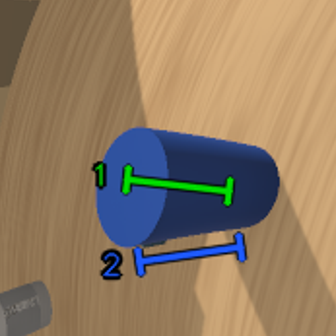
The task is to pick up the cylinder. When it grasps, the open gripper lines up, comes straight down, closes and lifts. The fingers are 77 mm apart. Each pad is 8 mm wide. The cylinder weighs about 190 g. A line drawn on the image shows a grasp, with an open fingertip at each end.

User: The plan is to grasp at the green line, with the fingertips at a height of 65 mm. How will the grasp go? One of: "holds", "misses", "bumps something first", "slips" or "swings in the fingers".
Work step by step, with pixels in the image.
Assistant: Open fingertips: [127, 179] and [228, 191]
Way in: clear.
The fingers overlap it by 34 mm from their tips.
Width at the pads: 52 mm
Once gripped, the pads press on it head-on.
Weight: about 190 g
Center of mass: [195, 185], 1 mm horizontally from the middle of where it's gripped
The pads can hold that.
Answer: holds
